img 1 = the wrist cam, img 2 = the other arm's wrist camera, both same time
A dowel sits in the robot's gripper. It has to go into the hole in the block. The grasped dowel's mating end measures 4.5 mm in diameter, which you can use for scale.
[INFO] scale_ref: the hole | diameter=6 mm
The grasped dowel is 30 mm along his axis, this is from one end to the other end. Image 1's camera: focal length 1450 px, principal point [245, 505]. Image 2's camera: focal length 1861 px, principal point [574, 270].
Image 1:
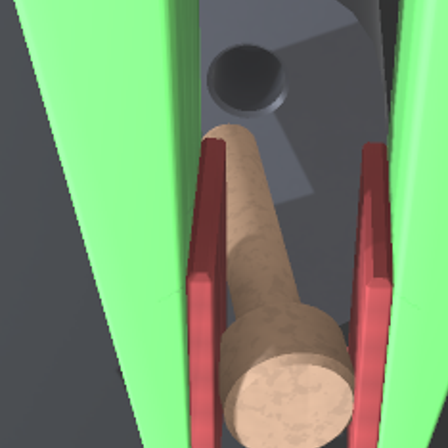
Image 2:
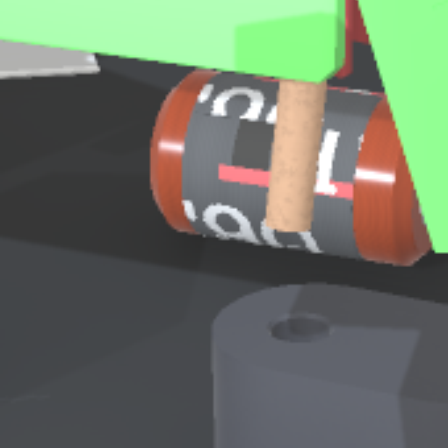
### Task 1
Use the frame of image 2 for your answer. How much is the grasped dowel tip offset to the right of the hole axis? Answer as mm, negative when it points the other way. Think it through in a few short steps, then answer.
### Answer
Tip at [287, 226], hole at [300, 327]
Gap along the axis ≈ 11.5 mm
Pushed straight in, it lands at [288, 329]
Its miss has a component of 11.9 px to the left
Scale that way ≈ 9.96 px/mm
Offset = 11.9 / 9.96 = 1.2 mm
=> -1.2

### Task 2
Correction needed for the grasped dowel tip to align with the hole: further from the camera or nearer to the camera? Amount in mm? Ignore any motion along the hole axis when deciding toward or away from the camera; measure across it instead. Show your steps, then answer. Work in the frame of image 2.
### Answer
Image 2: tip at [287, 226], hole at [300, 327]
Image 1: tip at [227, 149], hole at [248, 81]
Let g be the gap along the axis, d the offset away from image 2's camera, and s the offset to the right in image 2
s ≈ -1.2 mm
In image 2 it looks 10.0 mm out along the axis: 0.9 g + 0.45 d = 10.0
In image 1 it looks -1.2 mm across the axis (right is positive): 0.79 d + 0.61 s = -1.2
Solving: g = 11.4 mm, d = -0.6 mm
=> further, 0.6 mm

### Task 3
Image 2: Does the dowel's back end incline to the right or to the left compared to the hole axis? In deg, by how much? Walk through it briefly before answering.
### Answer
Tip at [287, 226]
10 mm back along its center line: [298, 127]
If it were straight, that would be at [286, 130]
The difference has a component of 11.6 px to the right
At about 10.43 px/mm, that's 11.6 / 10.43 = 1.1 mm
Its back end leans asin(1.1 / 10) = 6° that way, so its tip points to the left
=> right, 6°

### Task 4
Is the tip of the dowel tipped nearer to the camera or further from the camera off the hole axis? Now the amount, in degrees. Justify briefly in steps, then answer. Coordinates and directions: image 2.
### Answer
If it were straight, the dowel would be seen about 67° from end-on
It's seen about 75° from end-on
Its back end leans 75 - 67 = 8° further from the camera, so its tip points nearer to the camera
=> nearer, 8°

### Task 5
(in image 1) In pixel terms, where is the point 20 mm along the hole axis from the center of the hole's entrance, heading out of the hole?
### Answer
[237, 222]

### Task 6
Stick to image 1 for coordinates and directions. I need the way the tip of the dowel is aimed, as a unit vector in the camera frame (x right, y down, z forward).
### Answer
[-0.15, -0.72, 0.68]

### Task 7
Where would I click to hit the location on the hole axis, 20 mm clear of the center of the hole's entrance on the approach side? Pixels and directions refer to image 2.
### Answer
[299, 143]

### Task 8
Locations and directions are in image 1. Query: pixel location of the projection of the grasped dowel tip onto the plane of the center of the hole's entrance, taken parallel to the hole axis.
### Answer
[234, 73]

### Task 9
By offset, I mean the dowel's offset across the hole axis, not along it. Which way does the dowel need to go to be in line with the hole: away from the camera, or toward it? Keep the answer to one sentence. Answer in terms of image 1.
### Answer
It needs to go away from the camera.

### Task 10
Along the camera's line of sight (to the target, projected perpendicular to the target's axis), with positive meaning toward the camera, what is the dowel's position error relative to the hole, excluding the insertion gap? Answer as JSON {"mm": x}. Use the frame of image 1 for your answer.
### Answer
{"mm": 0.6}
